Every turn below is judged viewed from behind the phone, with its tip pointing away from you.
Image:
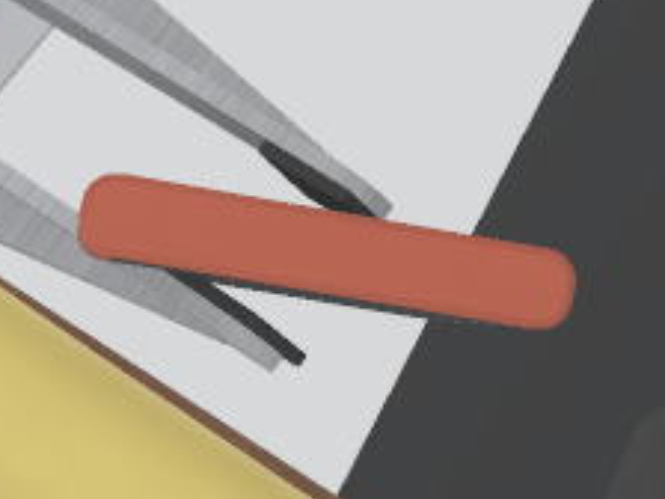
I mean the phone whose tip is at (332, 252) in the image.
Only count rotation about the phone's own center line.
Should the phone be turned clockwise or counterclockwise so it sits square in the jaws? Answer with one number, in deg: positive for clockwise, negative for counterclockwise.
-26
